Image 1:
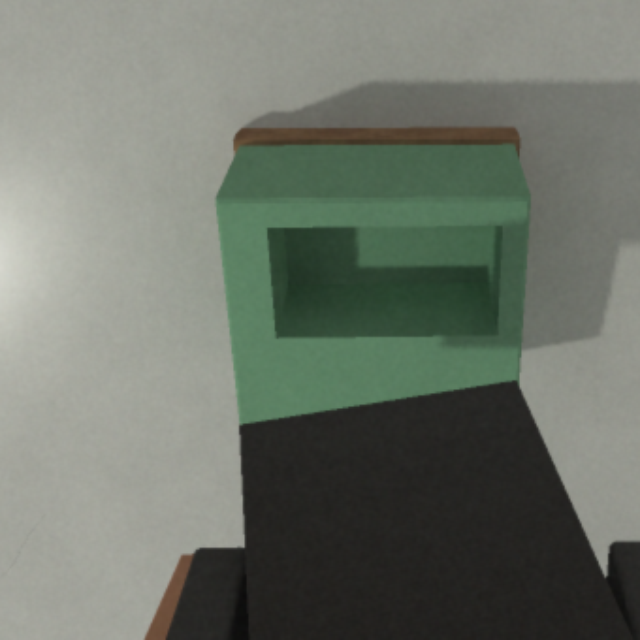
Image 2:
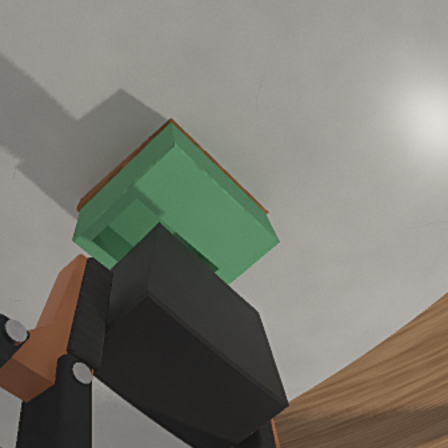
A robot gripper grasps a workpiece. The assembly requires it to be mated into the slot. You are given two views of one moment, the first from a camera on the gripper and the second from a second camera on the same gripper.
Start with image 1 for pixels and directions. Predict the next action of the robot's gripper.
Tilt the workpiece's tail end 11° to the left and 5° nearer to the camera, pivoting on its leading end. Move the workpiece 11 mm nearer to the camera. Then slide it straight in.
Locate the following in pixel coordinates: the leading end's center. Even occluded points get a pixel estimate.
(383, 452)
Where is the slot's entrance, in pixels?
(386, 283)
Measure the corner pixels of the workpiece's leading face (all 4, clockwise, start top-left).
(244, 423), (510, 380), (503, 477), (258, 522)
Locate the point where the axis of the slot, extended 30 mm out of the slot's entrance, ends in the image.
(383, 371)
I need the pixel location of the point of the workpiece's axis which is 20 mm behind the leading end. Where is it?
(406, 550)
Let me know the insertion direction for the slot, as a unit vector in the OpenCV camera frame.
[-0.03, -0.42, 0.91]
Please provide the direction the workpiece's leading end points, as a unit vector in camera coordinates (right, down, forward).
[-0.23, -0.50, 0.84]
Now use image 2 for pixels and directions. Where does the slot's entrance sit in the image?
(156, 255)
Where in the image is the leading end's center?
(183, 293)
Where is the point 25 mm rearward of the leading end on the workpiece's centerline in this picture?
(183, 329)
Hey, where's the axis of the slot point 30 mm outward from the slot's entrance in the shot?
(158, 299)
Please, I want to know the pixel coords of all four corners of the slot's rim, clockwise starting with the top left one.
(91, 240), (136, 198), (219, 268), (174, 305)
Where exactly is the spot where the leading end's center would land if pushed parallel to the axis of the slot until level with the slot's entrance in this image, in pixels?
(176, 238)
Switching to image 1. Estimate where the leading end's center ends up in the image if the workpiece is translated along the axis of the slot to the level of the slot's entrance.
(386, 329)
